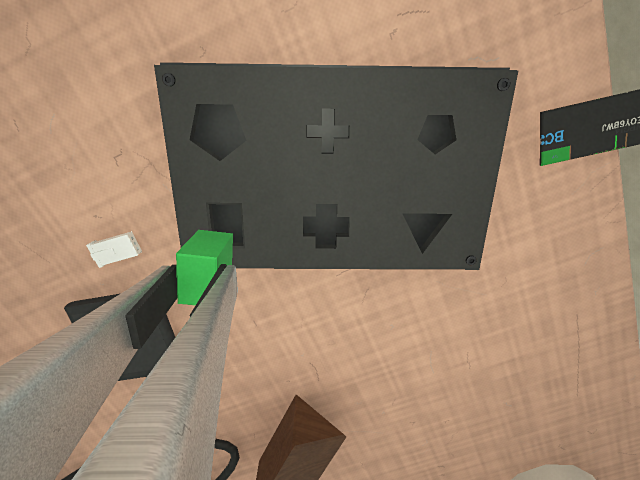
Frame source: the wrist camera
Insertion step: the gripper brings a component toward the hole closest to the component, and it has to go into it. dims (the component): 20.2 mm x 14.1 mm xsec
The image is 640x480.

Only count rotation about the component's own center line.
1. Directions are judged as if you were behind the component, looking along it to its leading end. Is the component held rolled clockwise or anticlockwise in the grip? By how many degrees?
7° clockwise

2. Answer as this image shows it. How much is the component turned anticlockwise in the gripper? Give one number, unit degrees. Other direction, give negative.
-7

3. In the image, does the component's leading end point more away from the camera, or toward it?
Away
